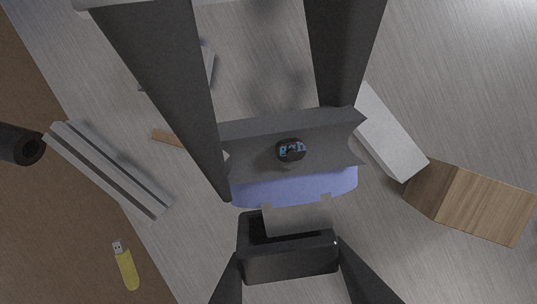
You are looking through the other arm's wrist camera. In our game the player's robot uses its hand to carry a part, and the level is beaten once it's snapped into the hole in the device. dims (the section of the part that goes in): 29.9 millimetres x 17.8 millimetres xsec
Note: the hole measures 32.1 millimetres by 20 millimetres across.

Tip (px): [297, 220]
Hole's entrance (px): [281, 224]
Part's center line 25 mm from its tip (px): [291, 176]
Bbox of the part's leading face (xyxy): [266, 205, 331, 237]
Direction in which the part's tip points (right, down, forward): [0.14, 0.89, 0.43]
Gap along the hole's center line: 0.8 mm
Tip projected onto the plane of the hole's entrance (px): [297, 222]
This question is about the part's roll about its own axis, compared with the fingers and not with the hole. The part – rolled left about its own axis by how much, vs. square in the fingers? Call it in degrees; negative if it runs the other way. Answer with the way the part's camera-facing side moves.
+26
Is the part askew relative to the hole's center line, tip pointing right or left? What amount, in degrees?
0 deg
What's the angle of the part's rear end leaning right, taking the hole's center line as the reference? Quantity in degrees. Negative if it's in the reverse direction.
0
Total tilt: 0 deg
